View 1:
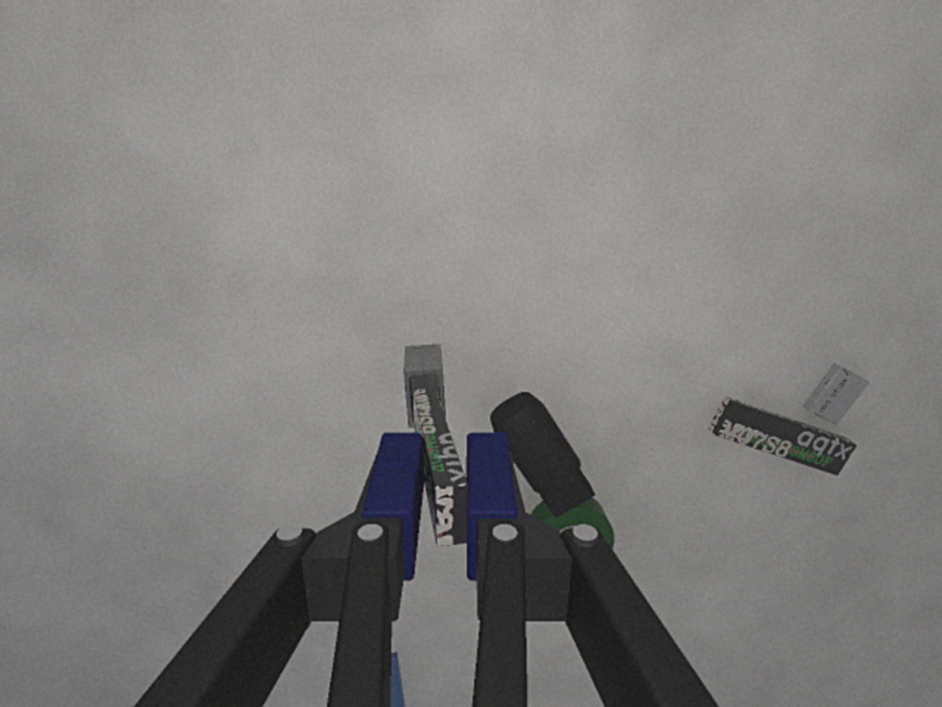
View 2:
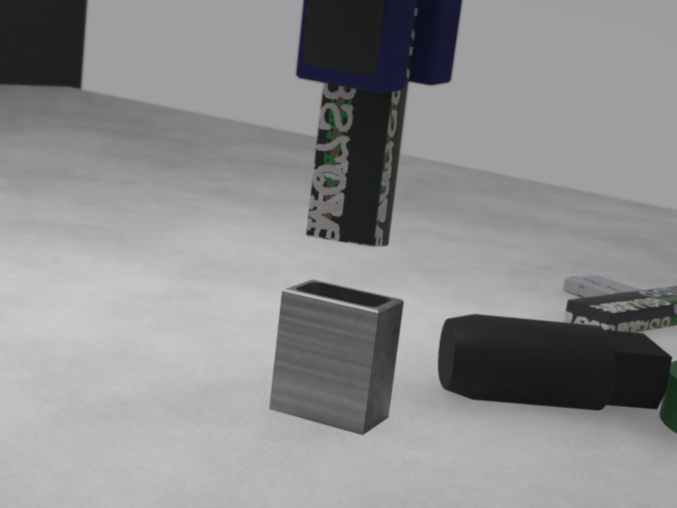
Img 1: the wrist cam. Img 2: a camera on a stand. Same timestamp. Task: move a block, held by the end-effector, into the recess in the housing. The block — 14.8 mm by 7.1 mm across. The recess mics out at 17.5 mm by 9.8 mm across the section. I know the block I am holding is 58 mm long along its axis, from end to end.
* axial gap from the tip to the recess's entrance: 10.5 mm
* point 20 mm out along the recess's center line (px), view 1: (426, 427)
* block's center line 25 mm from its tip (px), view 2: (362, 110)
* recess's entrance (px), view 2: (343, 294)
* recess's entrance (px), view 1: (425, 399)
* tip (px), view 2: (346, 241)
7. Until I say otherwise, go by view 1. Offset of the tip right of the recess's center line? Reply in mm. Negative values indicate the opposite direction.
-0.2
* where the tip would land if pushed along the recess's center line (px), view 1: (424, 397)
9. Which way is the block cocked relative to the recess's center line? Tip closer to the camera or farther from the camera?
farther
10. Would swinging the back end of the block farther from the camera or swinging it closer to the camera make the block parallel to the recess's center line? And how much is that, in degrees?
farther, 3°
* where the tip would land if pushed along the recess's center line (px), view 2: (340, 293)
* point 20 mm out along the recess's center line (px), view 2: (355, 192)
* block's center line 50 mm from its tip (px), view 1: (447, 497)
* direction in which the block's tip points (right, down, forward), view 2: [-0.12, 0.99, 0.10]
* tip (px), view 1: (425, 411)
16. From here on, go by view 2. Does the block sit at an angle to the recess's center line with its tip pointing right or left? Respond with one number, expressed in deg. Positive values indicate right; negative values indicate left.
0
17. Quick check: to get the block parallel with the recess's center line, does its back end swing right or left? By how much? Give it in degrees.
0°
